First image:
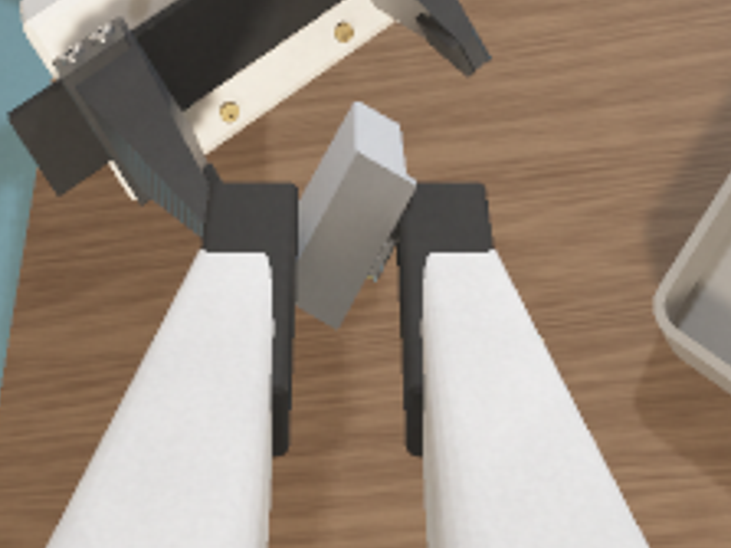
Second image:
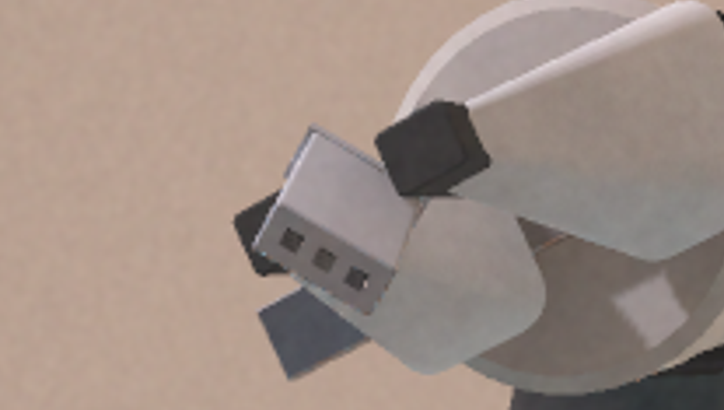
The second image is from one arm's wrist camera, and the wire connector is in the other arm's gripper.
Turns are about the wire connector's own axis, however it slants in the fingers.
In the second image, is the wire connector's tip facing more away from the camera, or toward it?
toward
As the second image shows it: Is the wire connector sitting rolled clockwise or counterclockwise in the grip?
counterclockwise
